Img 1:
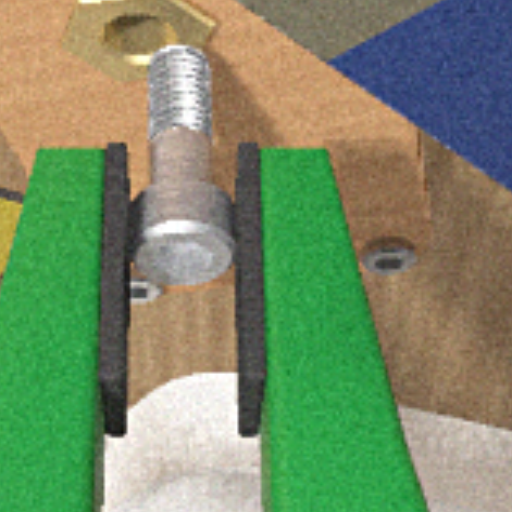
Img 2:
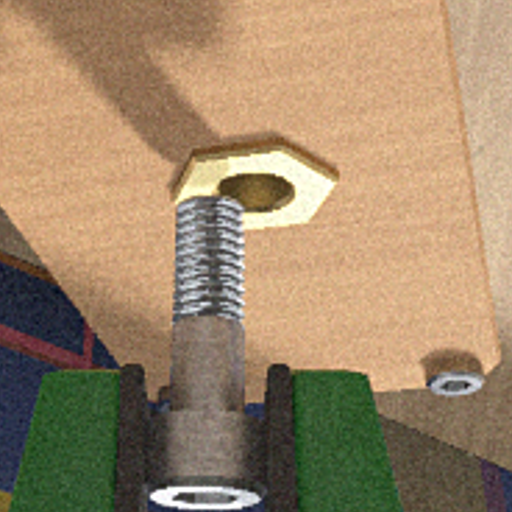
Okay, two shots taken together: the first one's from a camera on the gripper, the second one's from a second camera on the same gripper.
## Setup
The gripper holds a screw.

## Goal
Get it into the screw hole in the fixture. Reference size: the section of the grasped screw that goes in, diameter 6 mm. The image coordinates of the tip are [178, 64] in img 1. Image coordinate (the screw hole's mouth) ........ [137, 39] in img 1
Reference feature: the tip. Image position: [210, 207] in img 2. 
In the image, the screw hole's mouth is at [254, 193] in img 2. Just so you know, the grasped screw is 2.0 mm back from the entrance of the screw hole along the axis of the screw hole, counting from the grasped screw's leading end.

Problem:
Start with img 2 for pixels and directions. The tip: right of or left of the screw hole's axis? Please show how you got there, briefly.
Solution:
Tip at [210, 207], screw hole at [254, 193]
Gap along the axis ≈ 2.0 mm
Pushed straight in, it lands at [210, 185]
Its miss has a component of 43.9 px left
Scale that way ≈ 11.53 px/mm
Offset = 43.9 / 11.53 = 3.8 mm
=> left
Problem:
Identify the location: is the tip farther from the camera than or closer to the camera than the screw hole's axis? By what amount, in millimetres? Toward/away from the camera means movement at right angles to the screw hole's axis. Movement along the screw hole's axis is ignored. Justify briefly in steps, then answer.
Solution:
Img 2: tip at [210, 207], screw hole at [254, 193]
Img 1: tip at [178, 64], screw hole at [137, 39]
Let g be the gap along the axis, d the offset away from img 2's camera, and s the offset to the right in img 2
s ≈ -3.8 mm
In img 2 it looks 1.0 mm out along the axis: 0.87 g + 0.49 d + 0.01 s = 1.0
In img 1 it looks 2.3 mm out along the axis: 0.79 g - 0.62 d + 0.04 s = 2.3
Solving: g = 2.0 mm, d = -1.4 mm
=> 1.4 mm closer
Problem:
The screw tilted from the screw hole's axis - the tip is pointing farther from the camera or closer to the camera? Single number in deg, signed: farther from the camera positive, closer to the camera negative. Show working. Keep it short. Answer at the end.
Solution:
If it were straight, the screw would be seen about 62° from end-on
It's seen about 67° from end-on
Its rear end leans 67 - 62 = 5° farther from the camera, so its tip points closer to the camera
=> -5
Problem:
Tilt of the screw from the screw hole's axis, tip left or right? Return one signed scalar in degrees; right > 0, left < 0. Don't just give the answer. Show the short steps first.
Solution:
Tip at [210, 207]
20 mm back along its center line: [205, 463]
If it were straight, that would be at [211, 455]
The difference has a component of 5.9 px left
At about 13.47 px/mm, that's 5.9 / 13.47 = 0.4 mm
Its rear end leans asin(0.4 / 20) = 1° that way, so its tip points right
=> 1
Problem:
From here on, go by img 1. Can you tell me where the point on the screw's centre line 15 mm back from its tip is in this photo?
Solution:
[181, 190]
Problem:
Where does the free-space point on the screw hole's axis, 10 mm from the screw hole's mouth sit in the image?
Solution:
[135, 126]
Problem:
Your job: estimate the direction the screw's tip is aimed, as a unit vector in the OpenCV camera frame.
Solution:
[-0.02, -0.81, 0.59]
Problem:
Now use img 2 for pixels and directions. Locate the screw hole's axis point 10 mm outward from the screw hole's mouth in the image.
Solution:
[257, 304]
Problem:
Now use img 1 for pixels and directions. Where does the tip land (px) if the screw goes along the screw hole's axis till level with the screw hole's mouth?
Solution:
[178, 47]
